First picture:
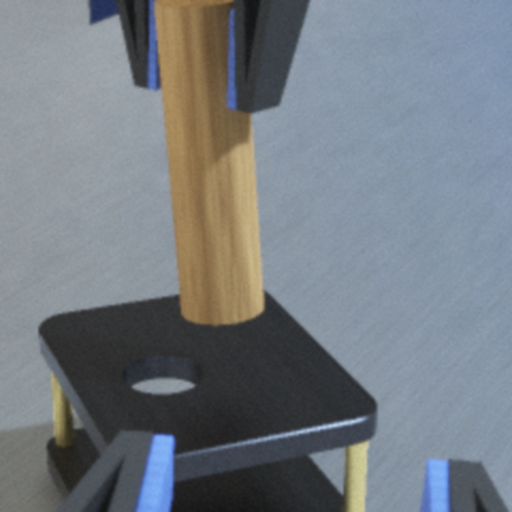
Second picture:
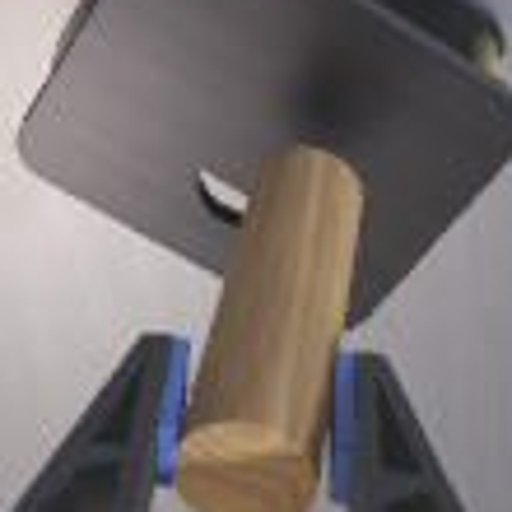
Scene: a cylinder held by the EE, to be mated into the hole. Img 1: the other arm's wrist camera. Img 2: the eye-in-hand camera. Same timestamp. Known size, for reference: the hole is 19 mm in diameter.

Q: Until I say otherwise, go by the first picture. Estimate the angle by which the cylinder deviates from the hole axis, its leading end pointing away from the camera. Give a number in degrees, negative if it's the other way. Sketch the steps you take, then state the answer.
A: Leading end at [222, 309]
50 mm back along its center line: [205, 91]
If it were straight, that would be at [221, 94]
The difference has a component of 4.3 px away from the camera
At about 1.34 px/mm, that's 4.3 / 1.34 = 3.2 mm
Its rear end leans asin(3.2 / 50) = 4° that way, so its leading end points towards the camera
Answer: -4
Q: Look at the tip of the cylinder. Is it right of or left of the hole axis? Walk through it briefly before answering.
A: Leading end at [222, 309], hole at [163, 374]
Gap along the axis ≈ 16.4 mm
Pushed straight in, it lands at [222, 373]
Its miss has a component of 59.7 px right
Scale that way ≈ 4.33 px/mm
Offset = 59.7 / 4.33 = 13.8 mm
Answer: right
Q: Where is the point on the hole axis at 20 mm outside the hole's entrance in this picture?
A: [161, 295]
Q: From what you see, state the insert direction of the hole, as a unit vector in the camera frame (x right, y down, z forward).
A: [0.01, 0.90, 0.43]
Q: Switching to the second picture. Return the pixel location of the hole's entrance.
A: [248, 186]
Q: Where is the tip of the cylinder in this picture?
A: [306, 195]
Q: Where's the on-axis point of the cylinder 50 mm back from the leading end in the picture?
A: [265, 381]
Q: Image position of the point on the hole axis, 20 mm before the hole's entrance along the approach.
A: [241, 246]
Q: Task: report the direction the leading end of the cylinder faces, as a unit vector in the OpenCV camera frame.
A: [0.19, -0.53, 0.82]
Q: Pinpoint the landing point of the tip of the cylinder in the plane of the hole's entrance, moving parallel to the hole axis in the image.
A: [309, 148]
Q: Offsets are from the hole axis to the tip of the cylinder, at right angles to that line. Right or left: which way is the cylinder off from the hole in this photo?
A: It's off to the right.
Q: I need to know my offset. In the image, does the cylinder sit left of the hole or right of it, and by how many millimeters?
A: Right of it, 10.5 mm
